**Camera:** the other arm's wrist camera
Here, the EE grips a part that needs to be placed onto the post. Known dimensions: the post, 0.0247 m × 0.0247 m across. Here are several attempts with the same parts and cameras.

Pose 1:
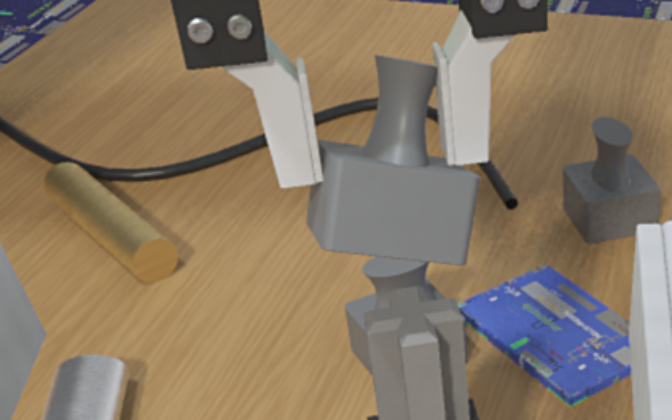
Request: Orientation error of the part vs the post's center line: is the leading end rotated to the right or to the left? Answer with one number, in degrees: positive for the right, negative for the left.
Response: -14

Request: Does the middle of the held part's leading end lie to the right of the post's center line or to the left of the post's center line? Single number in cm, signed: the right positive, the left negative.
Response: -0.51

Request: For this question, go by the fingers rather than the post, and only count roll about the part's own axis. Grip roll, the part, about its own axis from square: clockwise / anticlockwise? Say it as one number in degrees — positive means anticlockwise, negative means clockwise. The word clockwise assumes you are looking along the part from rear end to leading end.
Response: +5

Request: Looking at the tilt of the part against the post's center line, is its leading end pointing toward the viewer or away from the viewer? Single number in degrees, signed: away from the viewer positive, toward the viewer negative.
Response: -22

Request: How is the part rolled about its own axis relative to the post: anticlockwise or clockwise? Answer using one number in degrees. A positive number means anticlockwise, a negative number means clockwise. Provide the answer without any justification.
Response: +2
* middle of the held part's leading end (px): [383, 243]
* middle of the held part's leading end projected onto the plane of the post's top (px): [392, 312]
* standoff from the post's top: 2.11 cm

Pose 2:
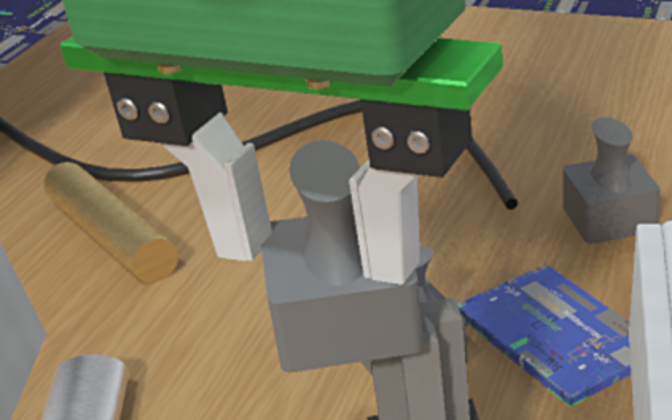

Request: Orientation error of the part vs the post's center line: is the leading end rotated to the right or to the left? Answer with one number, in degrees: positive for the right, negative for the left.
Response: -1

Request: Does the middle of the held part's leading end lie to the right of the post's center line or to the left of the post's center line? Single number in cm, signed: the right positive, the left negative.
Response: -1.71

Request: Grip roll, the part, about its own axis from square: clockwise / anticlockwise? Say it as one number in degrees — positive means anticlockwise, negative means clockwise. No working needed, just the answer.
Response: +31

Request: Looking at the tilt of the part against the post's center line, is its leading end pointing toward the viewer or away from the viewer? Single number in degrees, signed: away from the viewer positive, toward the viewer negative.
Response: +2

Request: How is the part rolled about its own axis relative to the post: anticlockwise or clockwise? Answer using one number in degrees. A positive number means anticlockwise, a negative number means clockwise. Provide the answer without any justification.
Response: +1
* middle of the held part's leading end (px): [345, 320]
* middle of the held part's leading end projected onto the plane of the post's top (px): [346, 323]
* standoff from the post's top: 0.10 cm

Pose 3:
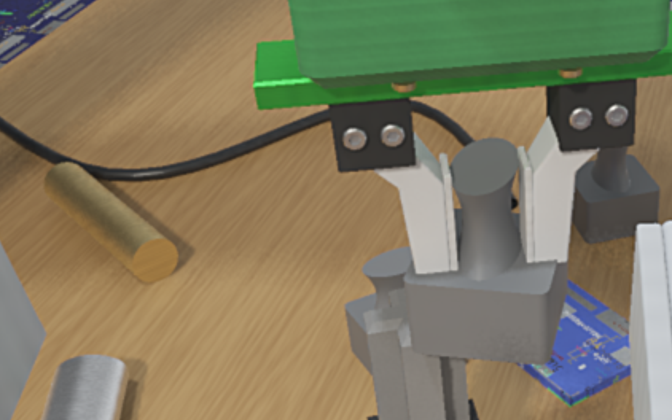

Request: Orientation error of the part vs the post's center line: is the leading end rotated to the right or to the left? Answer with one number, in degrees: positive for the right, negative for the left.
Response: 0

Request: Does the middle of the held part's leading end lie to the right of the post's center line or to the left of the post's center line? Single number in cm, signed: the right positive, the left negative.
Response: +2.06

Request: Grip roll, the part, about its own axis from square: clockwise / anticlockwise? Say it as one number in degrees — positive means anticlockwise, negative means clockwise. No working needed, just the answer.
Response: -19

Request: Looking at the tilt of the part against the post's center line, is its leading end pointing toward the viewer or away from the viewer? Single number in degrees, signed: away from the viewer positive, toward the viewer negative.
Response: 0

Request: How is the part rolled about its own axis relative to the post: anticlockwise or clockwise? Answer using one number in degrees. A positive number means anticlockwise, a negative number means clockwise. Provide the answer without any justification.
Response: -23
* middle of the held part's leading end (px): [492, 318]
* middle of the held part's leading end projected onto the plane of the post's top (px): [492, 318]
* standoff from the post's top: 0.02 cm

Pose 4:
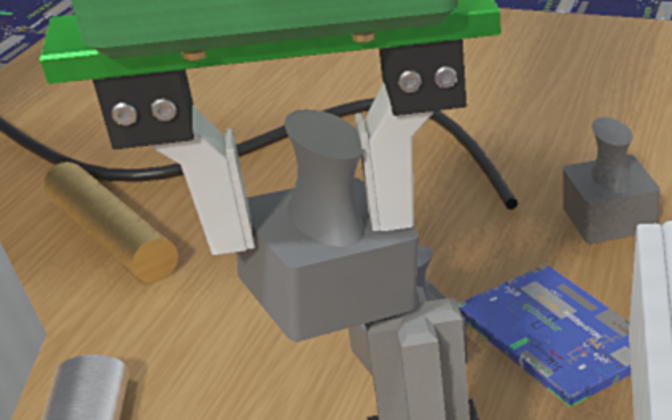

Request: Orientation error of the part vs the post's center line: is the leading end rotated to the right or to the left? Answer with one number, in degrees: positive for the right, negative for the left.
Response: -7

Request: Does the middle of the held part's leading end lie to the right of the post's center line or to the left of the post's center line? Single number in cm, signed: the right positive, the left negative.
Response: -2.11

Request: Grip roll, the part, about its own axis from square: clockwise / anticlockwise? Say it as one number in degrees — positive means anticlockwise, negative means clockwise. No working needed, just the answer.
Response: +21

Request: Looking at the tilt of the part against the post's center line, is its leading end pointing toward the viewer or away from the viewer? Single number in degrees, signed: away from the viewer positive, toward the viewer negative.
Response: -1

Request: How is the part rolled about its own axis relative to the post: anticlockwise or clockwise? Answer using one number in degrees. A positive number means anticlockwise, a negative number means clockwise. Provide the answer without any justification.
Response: +21
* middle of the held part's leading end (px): [326, 291]
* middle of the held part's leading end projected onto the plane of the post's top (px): [329, 308]
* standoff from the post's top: 0.55 cm

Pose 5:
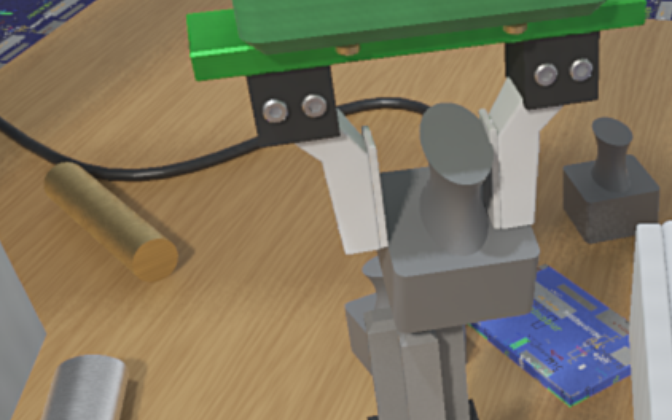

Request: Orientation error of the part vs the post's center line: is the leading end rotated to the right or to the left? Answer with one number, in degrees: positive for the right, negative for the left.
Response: -4

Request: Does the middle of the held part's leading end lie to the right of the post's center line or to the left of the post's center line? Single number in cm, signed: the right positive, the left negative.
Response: +1.12

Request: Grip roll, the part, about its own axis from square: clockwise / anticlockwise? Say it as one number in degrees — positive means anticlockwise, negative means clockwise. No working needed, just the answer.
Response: 0

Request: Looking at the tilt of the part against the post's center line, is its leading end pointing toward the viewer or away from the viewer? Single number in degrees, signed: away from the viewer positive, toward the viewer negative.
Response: +14

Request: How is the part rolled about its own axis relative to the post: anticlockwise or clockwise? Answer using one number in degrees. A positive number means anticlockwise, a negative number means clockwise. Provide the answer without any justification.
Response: +2
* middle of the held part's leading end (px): [451, 273]
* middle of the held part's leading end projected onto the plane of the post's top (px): [454, 303]
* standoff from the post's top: 0.96 cm

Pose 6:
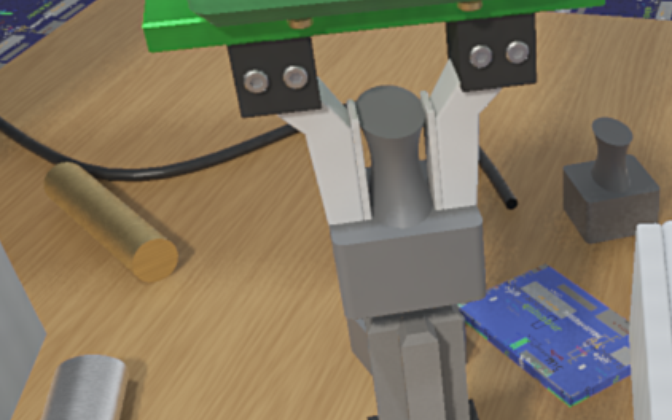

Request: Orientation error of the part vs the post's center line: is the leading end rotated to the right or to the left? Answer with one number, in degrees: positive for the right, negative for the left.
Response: 0

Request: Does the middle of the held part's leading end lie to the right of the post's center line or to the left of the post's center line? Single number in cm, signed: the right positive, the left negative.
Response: 0.00

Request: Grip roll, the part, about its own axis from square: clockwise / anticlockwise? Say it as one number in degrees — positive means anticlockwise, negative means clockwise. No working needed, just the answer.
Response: 0

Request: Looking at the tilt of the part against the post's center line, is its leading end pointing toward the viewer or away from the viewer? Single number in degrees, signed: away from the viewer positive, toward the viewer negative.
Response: 0

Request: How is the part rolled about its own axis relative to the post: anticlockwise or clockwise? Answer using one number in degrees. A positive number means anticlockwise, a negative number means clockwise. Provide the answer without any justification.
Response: 0
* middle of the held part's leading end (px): [407, 271]
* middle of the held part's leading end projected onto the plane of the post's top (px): [411, 310]
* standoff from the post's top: 1.22 cm

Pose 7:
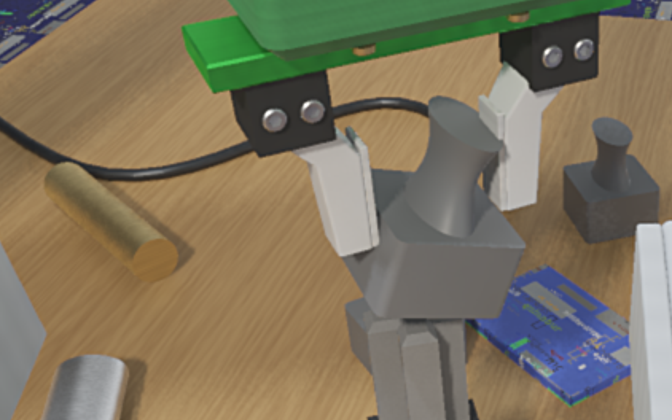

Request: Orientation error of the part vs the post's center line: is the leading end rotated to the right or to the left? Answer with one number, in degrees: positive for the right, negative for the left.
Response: -20

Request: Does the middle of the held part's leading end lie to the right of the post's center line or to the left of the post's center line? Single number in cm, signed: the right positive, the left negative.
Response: +0.19

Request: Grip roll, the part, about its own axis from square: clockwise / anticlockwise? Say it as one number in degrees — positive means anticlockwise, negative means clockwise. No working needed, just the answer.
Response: -1

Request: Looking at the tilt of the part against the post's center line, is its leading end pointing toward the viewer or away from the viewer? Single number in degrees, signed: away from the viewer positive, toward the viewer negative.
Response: -2

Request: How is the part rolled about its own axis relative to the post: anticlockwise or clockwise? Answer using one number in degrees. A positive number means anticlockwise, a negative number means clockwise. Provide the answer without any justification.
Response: +13
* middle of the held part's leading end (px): [415, 279]
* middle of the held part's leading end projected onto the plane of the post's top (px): [418, 308]
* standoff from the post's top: 0.94 cm

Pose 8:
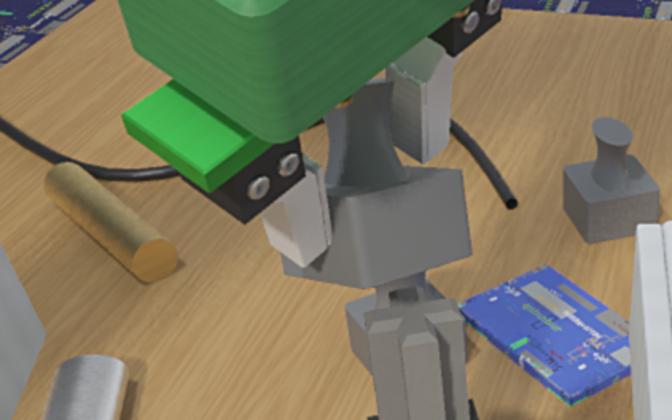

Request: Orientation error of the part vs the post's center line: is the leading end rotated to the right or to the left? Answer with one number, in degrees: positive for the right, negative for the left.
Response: +1

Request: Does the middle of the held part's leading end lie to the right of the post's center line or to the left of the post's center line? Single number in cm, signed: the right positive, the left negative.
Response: -0.69

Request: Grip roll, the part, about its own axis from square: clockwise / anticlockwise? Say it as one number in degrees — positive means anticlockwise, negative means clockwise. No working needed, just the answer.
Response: +2

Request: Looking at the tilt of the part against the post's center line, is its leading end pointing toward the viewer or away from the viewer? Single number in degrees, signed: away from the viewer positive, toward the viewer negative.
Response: -21

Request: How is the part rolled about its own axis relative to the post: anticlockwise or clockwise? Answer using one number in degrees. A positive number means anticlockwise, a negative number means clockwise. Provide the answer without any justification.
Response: +34
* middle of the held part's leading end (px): [378, 264]
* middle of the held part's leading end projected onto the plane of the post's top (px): [385, 317]
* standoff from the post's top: 1.64 cm
